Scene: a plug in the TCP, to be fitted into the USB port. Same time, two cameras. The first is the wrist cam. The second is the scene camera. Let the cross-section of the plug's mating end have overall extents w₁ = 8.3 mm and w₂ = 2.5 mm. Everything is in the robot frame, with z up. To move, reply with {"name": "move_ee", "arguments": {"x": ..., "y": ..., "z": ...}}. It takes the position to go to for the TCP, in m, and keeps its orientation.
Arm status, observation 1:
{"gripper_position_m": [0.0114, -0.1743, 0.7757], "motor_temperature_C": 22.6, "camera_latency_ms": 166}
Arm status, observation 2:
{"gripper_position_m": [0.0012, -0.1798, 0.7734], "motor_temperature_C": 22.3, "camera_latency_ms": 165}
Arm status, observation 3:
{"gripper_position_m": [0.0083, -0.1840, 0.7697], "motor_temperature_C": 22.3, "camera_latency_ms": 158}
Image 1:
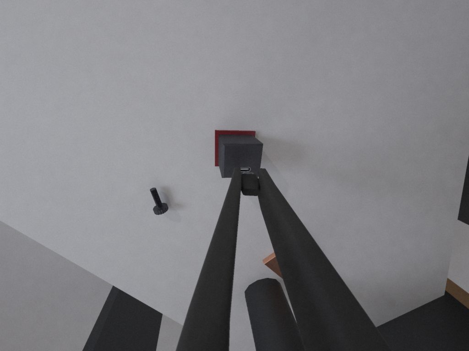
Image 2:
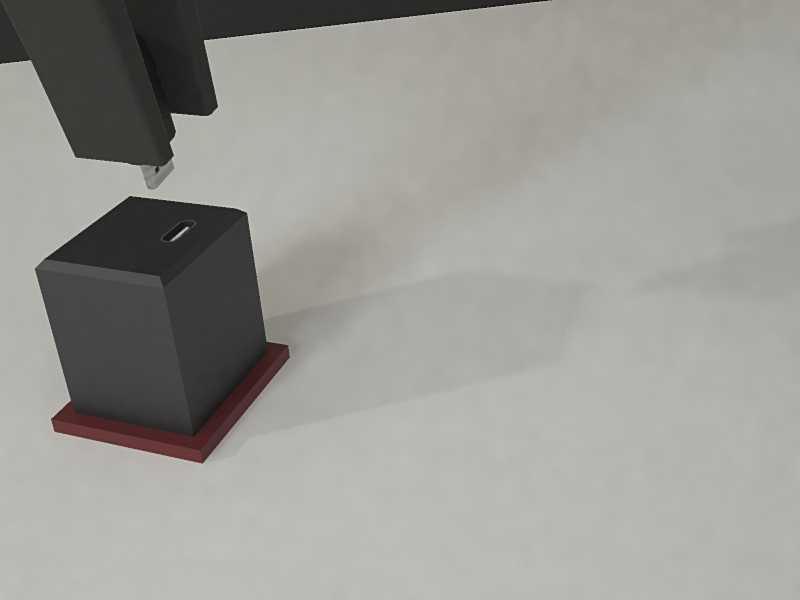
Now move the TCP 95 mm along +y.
{"name": "move_ee", "arguments": {"x": 0.0083, "y": -0.0890, "z": 0.7697}}
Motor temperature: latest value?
22.3 C
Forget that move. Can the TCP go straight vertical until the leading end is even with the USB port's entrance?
{"name": "move_ee", "arguments": {"x": 0.0083, "y": -0.1840, "z": 0.7582}}
